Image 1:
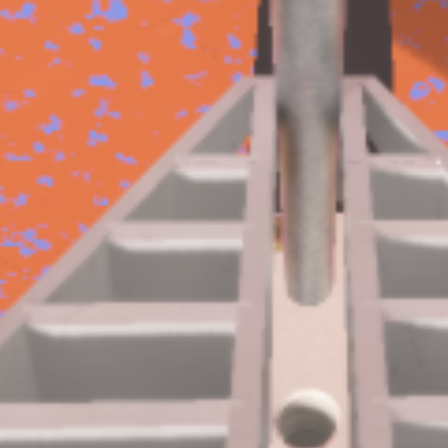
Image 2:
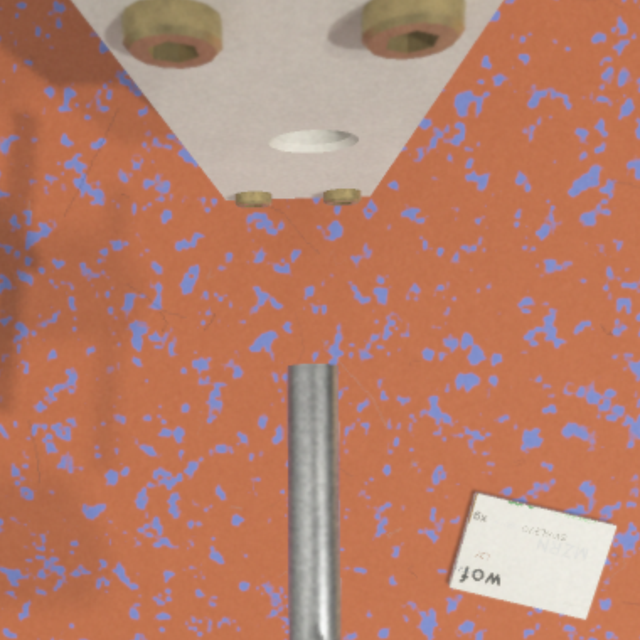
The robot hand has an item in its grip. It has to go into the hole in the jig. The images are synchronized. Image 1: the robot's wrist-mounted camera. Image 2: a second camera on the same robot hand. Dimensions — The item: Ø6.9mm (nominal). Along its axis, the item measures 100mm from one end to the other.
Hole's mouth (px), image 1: (307, 419)
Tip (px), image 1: (309, 283)
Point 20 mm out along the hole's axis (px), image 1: (306, 351)
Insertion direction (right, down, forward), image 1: [-0.04, 0.68, 0.73]
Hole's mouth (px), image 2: (313, 142)
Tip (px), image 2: (312, 366)
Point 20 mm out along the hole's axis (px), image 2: (315, 312)
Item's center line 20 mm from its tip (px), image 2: (313, 516)
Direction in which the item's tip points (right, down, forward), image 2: [0.00, -1.00, 0.07]
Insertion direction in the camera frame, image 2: [-0.02, -0.99, -0.14]
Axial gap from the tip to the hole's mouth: 27 mm
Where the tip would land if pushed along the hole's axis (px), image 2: (310, 154)
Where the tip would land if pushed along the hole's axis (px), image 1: (309, 382)

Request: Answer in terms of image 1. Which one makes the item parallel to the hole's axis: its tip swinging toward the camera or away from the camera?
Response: Toward

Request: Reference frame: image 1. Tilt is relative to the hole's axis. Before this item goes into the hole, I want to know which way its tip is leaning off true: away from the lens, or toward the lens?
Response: Away from the lens

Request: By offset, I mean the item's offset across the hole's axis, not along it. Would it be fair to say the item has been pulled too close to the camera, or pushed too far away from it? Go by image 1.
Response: pushed

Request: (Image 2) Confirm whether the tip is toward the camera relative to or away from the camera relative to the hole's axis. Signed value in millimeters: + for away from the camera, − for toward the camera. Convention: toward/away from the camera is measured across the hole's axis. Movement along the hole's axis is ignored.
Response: +6

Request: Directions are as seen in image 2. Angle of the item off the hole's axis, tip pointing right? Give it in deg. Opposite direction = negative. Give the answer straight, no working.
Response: 0
